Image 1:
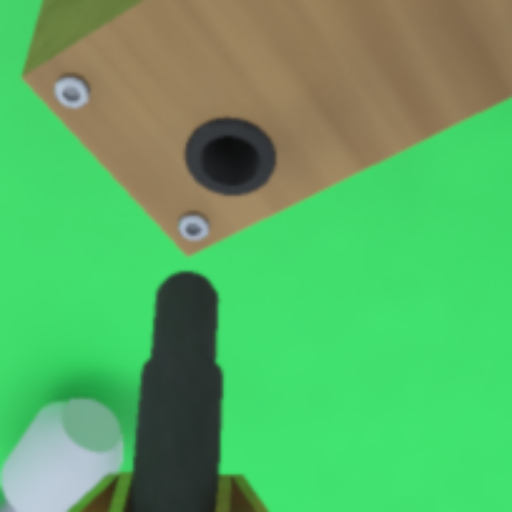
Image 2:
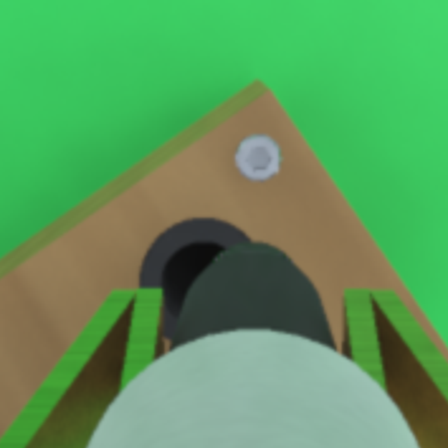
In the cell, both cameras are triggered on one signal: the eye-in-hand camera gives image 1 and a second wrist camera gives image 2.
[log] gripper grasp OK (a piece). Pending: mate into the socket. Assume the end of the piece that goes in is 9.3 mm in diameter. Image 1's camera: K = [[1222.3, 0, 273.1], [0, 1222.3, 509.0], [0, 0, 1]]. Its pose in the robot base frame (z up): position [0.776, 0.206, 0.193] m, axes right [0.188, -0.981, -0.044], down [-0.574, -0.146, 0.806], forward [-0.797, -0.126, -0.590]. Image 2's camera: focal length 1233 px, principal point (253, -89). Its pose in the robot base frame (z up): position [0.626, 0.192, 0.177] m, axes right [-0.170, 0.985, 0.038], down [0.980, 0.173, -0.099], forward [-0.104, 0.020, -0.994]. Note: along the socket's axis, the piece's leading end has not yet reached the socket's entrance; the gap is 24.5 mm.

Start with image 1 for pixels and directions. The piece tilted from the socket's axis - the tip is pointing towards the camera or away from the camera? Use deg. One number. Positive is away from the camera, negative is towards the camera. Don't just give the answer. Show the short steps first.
Tip at (187, 289)
30 mm back along its center line: (177, 452)
If it were straight, that would be at (168, 446)
The difference has a component of 4.6 px away from the camera
At about 4.67 px/mm, that's 4.6 / 4.67 = 1.0 mm
Its rear end leans asin(1.0 / 30) = 2° that way, so its tip points towards the camera
Answer: -2
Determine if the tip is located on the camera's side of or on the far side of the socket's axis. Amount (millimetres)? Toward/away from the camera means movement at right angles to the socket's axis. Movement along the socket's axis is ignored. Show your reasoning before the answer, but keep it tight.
Tip at (187, 289), socket at (230, 161)
Gap along the axis ≈ 24.5 mm
Pushed straight in, it lands at (201, 181)
Its miss has a component of 24.3 px away from the camera
Scale that way ≈ 5.11 px/mm
Offset = 24.3 / 5.11 = 4.8 mm
Answer: 4.8 mm to the far side
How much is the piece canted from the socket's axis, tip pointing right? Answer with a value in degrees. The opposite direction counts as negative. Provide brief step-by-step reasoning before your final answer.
Tip at (187, 289)
30 mm back along its center line: (177, 452)
If it were straight, that would be at (168, 446)
The difference has a component of 9.4 px right
At about 7.51 px/mm, that's 9.4 / 7.51 = 1.3 mm
Its rear end leans asin(1.3 / 30) = 2° that way, so its tip points left
Answer: -2
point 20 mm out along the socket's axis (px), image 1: (221, 247)
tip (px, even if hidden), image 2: (253, 290)
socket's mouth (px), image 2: (202, 284)
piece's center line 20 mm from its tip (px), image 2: (253, 334)
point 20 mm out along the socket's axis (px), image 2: (202, 326)
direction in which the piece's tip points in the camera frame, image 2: [0.00, 0.14, 0.99]
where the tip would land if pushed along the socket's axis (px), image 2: (244, 245)
